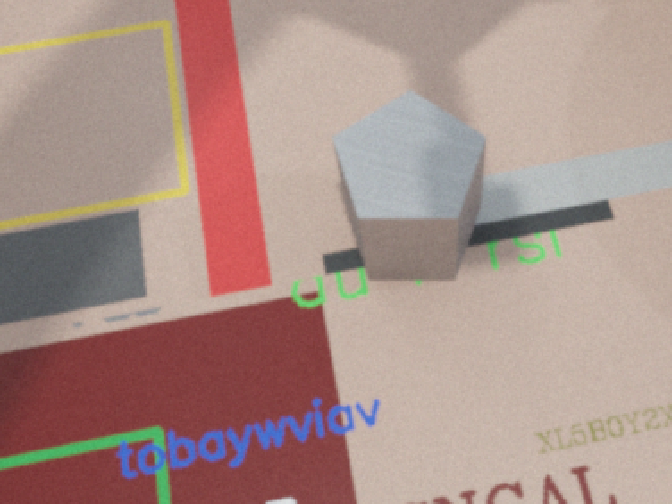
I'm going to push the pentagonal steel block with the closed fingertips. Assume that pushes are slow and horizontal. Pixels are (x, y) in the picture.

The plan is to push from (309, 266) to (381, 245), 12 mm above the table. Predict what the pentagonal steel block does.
It slides, and turns counterclockwise by about 25° (seen from above).
